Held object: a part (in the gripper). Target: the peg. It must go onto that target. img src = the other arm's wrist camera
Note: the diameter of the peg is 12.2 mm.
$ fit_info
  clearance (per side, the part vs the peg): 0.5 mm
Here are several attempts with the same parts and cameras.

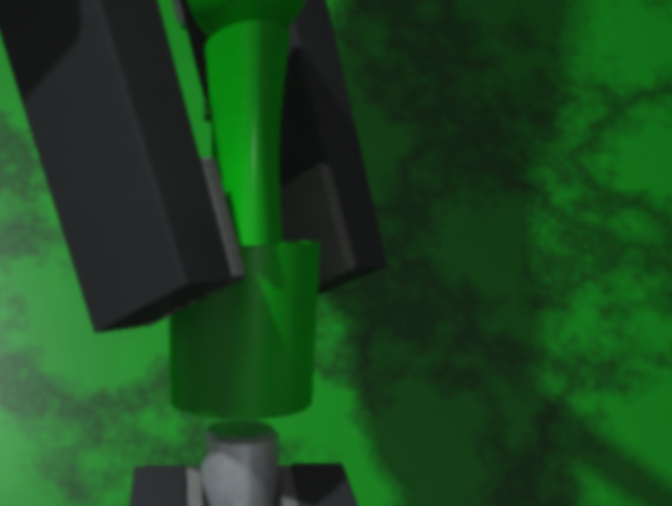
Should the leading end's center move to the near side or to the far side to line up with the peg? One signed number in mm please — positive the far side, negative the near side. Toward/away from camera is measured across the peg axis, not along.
0

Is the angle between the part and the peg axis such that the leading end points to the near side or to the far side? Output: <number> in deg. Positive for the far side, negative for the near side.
0
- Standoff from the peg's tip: 4 mm

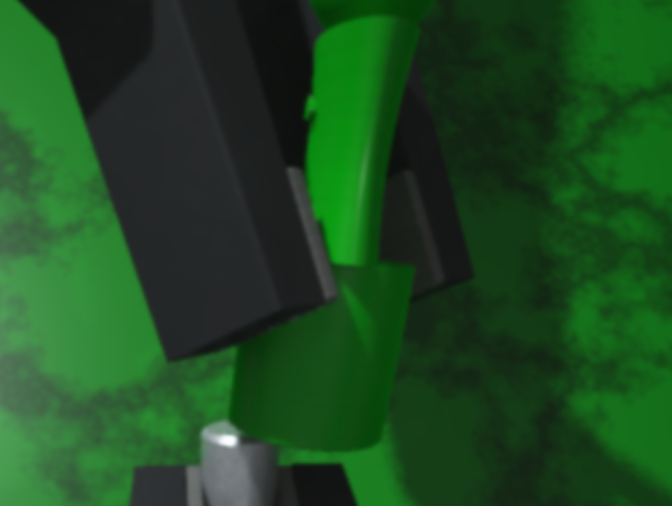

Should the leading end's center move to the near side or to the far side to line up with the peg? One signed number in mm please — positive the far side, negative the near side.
8

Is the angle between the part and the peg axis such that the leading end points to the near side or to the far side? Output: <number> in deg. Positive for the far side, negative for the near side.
0
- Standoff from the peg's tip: 2 mm

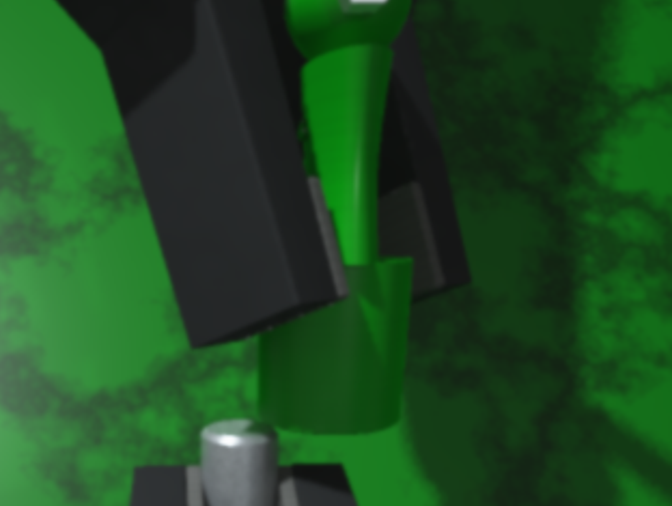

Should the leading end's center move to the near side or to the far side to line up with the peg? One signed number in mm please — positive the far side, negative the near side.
-3

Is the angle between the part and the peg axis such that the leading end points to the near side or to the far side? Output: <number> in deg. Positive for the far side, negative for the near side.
0
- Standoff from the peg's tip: 2 mm

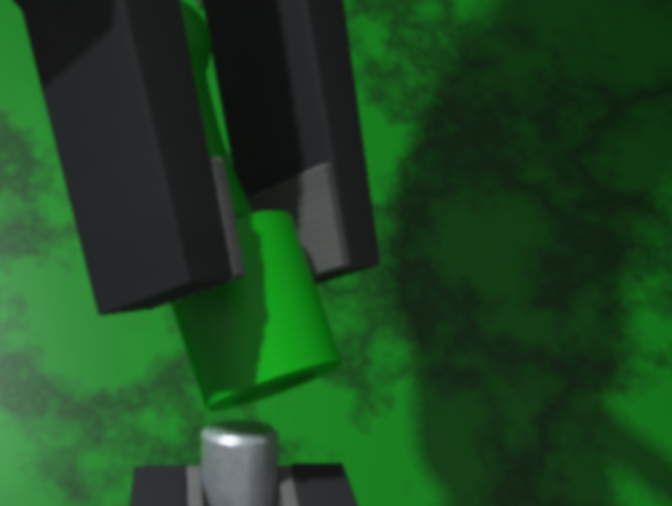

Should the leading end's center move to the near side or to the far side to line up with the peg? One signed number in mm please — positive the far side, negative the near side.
-1

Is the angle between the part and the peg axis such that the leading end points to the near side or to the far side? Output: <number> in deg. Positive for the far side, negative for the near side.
-19
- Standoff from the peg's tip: 6 mm
